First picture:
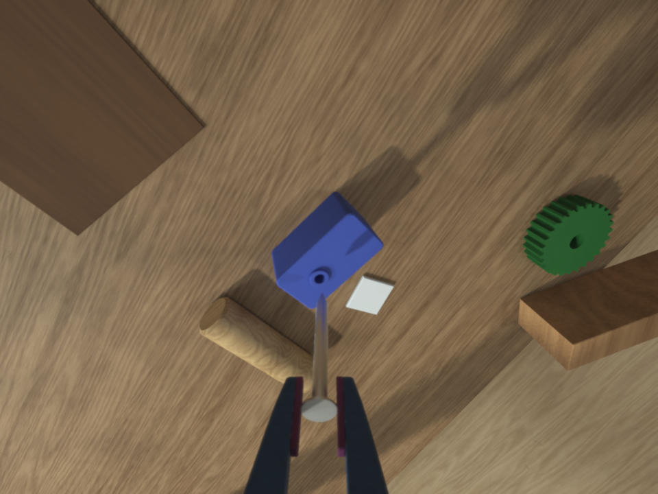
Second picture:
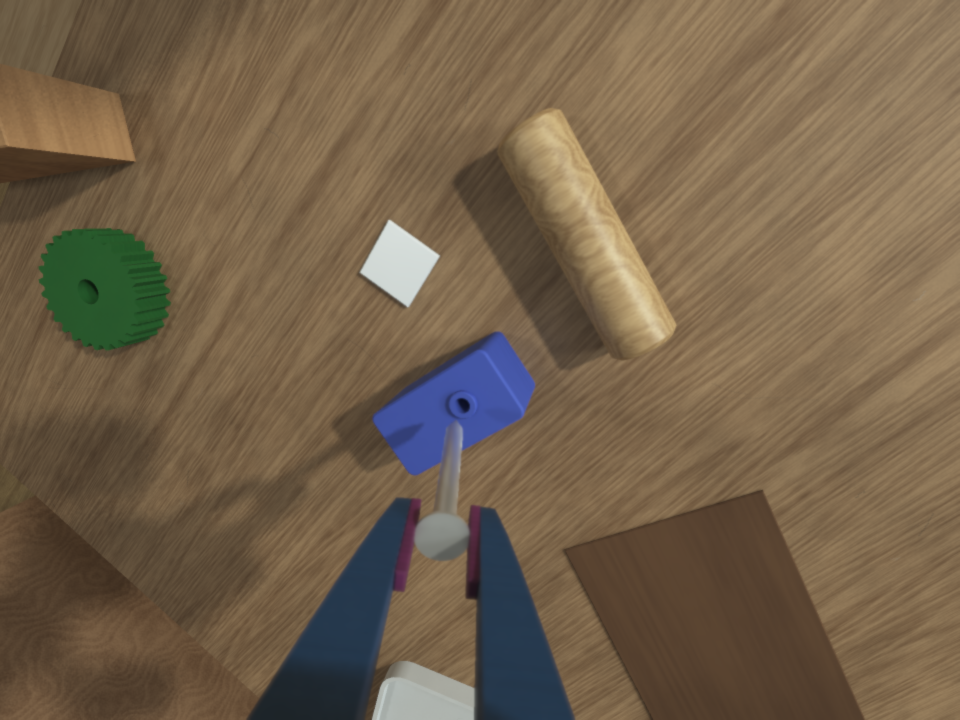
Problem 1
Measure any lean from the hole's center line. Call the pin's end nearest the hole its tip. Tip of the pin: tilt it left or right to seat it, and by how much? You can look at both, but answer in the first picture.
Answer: Left by 13°

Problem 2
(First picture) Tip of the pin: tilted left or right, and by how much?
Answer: Right by 13°

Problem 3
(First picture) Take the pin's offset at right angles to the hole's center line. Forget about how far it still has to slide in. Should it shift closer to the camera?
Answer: No

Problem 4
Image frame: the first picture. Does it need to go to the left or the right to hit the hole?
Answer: right

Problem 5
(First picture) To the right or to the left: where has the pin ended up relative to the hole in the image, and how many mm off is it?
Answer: To the left, 1.2 mm
